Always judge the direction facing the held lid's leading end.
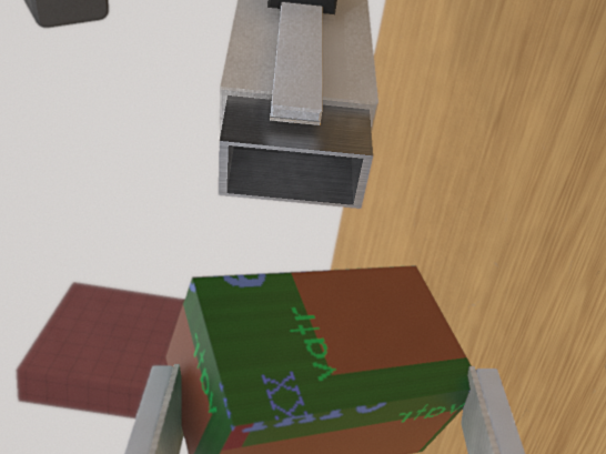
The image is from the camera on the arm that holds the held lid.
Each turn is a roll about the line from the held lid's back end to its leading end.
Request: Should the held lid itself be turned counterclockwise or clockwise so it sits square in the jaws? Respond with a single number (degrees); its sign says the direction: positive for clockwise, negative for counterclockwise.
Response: 21
